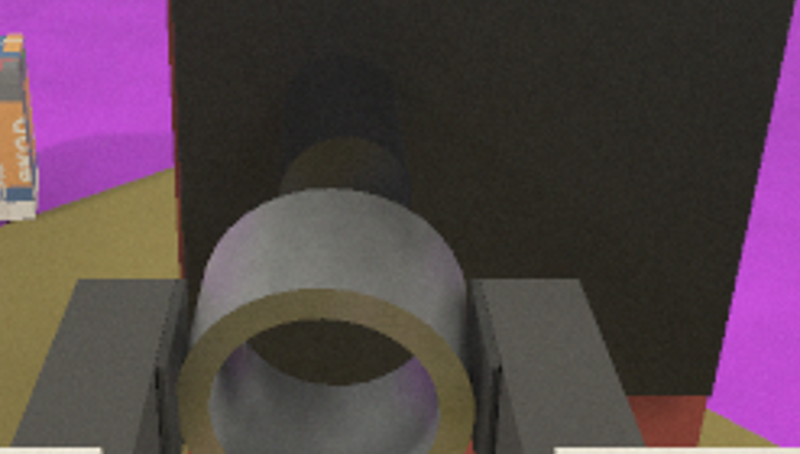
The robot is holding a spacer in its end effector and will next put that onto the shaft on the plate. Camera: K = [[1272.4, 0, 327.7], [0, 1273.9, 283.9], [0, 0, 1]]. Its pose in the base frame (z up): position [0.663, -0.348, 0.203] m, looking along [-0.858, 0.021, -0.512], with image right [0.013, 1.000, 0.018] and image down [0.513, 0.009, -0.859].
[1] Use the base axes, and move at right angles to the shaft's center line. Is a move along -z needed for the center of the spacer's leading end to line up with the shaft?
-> No

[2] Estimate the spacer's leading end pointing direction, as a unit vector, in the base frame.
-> [-1.00, 0.07, 0.04]

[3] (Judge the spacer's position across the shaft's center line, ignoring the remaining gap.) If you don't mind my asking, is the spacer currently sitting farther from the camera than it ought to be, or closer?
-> farther

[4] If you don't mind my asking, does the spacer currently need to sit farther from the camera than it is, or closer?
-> closer

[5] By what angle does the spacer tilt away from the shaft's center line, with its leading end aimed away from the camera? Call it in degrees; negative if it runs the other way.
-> -2

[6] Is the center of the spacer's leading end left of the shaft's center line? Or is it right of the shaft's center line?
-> Left

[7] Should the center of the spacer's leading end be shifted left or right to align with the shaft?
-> Right

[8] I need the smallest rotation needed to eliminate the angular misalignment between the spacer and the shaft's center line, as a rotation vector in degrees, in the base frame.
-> [0, -2, 4]

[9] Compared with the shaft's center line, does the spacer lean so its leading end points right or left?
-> Right

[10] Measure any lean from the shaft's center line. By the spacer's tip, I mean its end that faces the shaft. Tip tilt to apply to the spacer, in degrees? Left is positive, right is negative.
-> +4°

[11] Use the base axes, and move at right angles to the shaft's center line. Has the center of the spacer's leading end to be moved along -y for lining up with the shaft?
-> No

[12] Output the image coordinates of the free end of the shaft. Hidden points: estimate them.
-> (345, 198)

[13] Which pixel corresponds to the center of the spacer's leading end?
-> (334, 304)

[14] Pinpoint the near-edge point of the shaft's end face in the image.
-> (343, 137)

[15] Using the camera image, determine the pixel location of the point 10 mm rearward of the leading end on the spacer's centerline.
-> (329, 358)

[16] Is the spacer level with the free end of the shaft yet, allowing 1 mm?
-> No

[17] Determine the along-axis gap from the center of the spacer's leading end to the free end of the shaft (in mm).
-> 16.0

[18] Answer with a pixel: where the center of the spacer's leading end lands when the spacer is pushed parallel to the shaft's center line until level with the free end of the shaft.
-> (331, 233)
